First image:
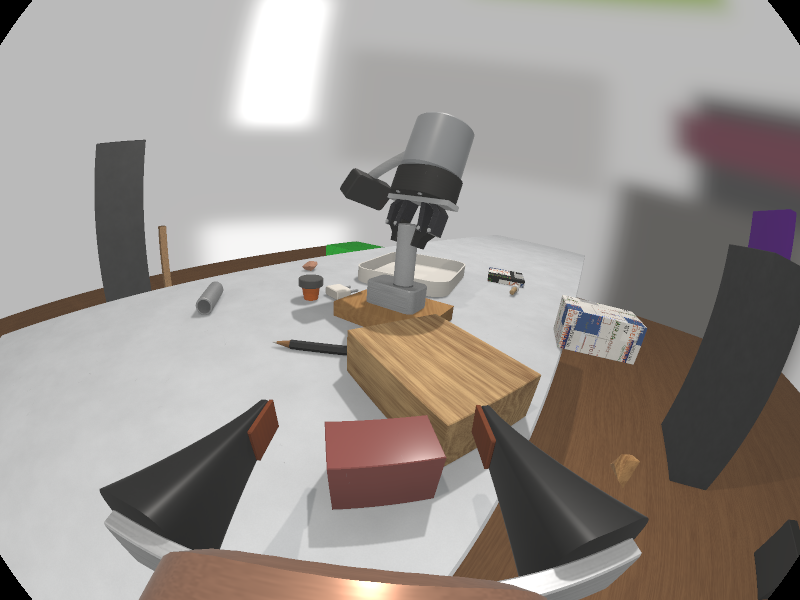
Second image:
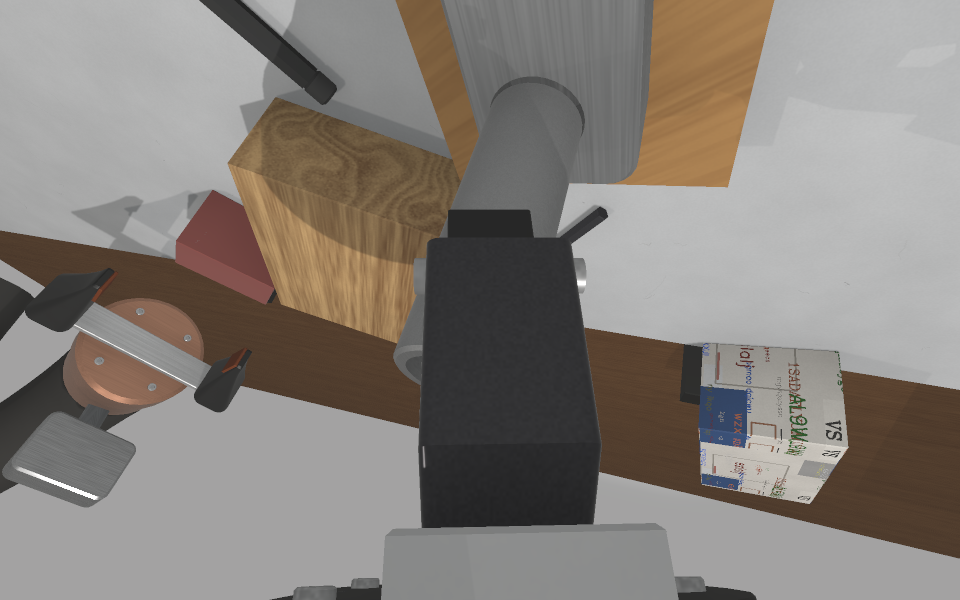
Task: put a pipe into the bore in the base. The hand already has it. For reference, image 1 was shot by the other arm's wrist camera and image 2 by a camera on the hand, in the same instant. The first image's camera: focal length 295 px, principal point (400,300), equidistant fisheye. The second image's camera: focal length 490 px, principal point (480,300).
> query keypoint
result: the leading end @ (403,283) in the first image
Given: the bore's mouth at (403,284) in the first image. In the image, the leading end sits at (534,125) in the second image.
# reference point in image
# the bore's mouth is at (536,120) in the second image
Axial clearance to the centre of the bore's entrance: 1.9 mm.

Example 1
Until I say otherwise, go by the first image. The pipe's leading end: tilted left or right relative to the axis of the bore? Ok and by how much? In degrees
0 degrees
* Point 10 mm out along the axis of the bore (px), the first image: (403,276)
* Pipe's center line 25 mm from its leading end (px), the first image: (405,262)
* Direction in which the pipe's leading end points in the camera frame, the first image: [-0.09, 0.94, 0.34]
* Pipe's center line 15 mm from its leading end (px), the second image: (521,167)
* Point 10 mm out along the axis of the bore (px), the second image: (527,147)
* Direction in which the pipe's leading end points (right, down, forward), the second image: [0.27, -0.84, 0.48]
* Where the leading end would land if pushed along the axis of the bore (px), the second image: (536,120)
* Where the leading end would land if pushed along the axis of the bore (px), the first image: (403,284)
